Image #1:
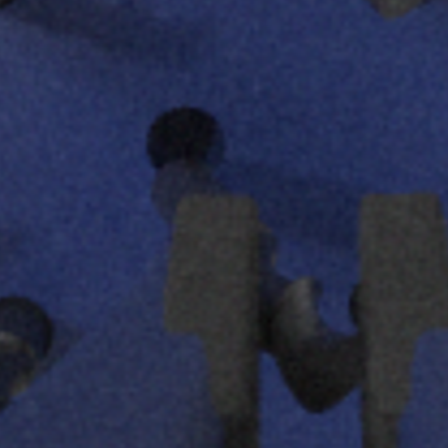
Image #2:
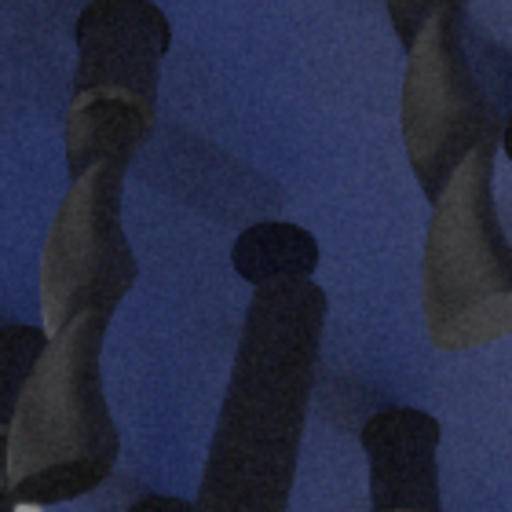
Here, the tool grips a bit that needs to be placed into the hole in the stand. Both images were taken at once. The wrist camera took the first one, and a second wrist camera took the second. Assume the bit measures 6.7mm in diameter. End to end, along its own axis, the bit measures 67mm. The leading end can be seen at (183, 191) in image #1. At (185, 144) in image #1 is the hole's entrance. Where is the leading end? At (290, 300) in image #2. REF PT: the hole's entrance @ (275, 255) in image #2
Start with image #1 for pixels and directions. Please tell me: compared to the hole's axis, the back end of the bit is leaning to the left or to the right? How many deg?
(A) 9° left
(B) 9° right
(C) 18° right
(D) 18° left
B
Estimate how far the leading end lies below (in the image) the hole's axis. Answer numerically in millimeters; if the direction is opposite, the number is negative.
3.1
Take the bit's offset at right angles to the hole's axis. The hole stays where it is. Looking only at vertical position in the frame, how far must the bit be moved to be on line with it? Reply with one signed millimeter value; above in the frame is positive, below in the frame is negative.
+3.1 mm
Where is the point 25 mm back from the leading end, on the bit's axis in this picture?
(228, 243)
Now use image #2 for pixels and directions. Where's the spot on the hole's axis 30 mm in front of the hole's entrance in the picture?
(274, 501)
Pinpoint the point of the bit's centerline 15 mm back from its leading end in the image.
(263, 416)
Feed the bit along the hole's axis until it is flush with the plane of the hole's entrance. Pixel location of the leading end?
(289, 230)
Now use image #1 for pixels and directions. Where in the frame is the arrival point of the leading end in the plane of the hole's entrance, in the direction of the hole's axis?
(184, 174)
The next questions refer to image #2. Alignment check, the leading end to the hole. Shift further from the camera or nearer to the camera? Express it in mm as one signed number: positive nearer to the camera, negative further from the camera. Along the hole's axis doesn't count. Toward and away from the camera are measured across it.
-2.9
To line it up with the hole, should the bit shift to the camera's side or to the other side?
the other side
